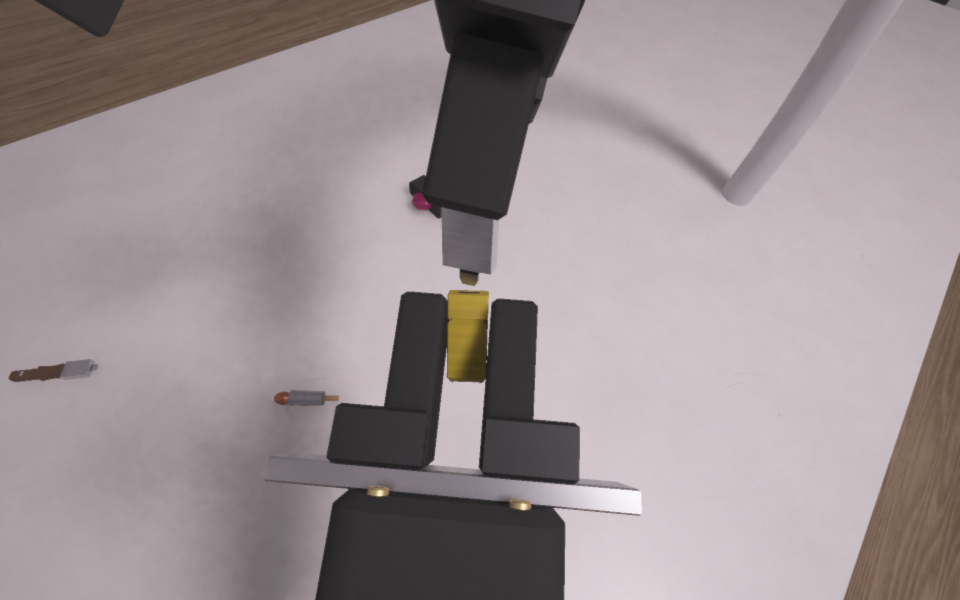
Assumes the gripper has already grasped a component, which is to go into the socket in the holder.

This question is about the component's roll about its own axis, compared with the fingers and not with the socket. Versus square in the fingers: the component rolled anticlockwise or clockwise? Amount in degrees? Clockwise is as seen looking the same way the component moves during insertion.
Clockwise, 18 degrees
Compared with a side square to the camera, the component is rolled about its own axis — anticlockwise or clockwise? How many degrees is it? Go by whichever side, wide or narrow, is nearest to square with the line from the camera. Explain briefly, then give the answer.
Across its tip, its midline runs from (462, 282) to (475, 285)
Square to the camera, that would run from (462, 284) to (475, 284)
So it's rolled about 21° clockwise
Answer: Clockwise, 21 degrees
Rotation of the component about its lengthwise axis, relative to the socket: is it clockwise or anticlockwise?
Clockwise
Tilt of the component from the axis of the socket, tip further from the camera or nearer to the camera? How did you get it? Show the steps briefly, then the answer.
If it were straight, the component would be seen about 80° from end-on
It's seen about 61° from end-on
Its back end leans 80 - 61 = 19° nearer to the camera, so its tip points further from the camera
Answer: Further
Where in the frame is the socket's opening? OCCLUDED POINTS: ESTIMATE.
(468, 292)
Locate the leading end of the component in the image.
(469, 284)
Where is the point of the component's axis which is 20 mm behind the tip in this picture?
(470, 220)
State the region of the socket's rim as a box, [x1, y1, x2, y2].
[457, 291, 479, 293]
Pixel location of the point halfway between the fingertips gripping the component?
(467, 214)
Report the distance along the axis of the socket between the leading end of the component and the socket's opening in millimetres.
2.6 mm
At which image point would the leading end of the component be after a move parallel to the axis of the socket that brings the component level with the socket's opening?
(469, 292)
